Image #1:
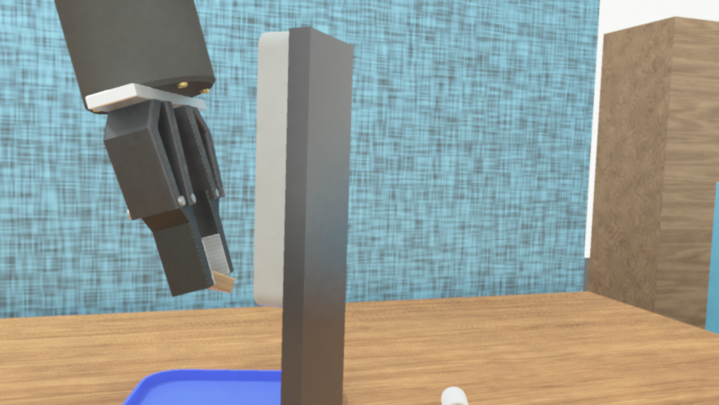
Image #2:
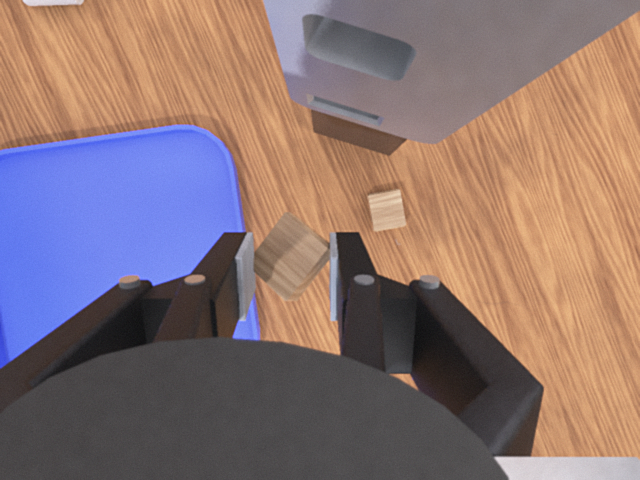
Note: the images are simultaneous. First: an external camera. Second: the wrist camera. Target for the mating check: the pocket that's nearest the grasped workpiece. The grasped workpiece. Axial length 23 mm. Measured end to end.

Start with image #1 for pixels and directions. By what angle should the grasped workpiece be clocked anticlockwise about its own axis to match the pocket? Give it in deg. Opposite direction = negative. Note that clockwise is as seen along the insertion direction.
-23

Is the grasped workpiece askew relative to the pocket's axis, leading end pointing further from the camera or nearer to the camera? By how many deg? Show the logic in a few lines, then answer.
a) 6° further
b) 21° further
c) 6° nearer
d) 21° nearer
Leading end at x=220, y=281
10 mm back along its center line: x=209, y=279
If it were straight, that would be at x=204, y=279
The difference has a component of 3.9 px further from the camera
At about 1.09 px/mm, that's 3.9 / 1.09 = 3.6 mm
Its back end leans asin(3.6 / 10) = 21° that way, so its leading end points nearer to the camera
=> d

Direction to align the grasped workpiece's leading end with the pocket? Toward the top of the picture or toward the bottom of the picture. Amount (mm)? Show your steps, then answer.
Leading end at x=220, y=281, pocket at x=285, y=272
Gap along the axis ≈ 37.5 mm
Pushed straight in, it lands at x=284, y=289
Its miss has a component of 17.2 px toward the bottom of the picture
Scale that way ≈ 2.04 px/mm
Offset = 17.2 / 2.04 = 8.4 mm
=> 8.4 mm up

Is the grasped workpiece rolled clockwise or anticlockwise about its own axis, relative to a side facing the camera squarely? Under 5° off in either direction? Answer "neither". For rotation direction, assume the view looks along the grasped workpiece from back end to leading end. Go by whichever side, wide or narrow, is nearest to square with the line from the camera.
Anticlockwise

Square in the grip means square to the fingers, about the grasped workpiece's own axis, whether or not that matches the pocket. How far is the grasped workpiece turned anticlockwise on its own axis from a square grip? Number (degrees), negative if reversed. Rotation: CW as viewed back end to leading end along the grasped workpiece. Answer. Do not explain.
26
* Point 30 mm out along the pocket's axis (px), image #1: x=234, y=266
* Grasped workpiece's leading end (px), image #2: x=312, y=229
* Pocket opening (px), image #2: x=344, y=110
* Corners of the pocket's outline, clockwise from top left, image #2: x=311, y=96, x=379, y=117, x=375, y=124, x=311, y=104
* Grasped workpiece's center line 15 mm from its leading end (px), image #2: x=284, y=265
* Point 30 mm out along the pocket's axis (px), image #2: x=315, y=205
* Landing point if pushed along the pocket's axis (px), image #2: x=346, y=117

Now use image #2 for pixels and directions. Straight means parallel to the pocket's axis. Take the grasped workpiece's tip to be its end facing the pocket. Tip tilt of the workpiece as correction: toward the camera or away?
As correction, the tip should be tilted 4° away from the camera.
